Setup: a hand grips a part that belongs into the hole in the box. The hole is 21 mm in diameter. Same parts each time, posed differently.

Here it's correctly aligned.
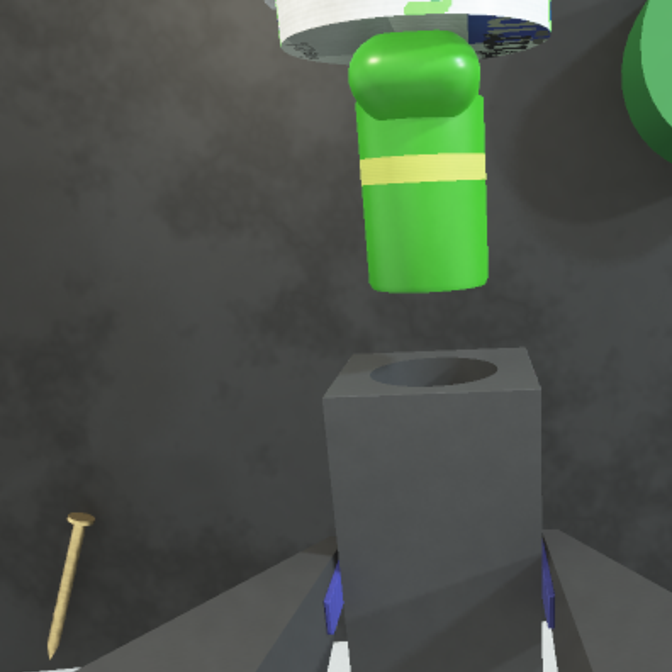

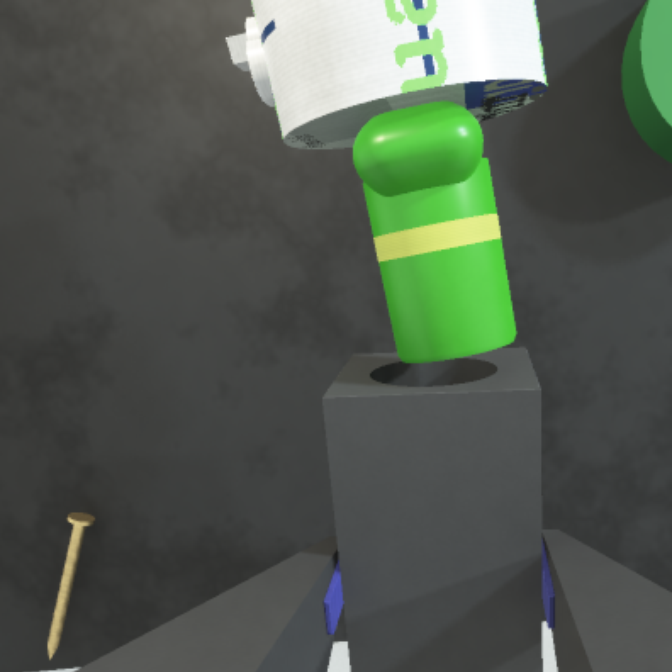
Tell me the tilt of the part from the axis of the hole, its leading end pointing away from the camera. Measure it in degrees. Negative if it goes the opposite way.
-3.9
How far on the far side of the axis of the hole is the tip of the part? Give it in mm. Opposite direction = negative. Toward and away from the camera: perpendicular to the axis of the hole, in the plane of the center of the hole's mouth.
-5.0
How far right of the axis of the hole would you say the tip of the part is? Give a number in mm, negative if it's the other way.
4.0
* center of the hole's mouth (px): (433, 370)
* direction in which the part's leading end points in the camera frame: [0.19, 0.95, 0.26]
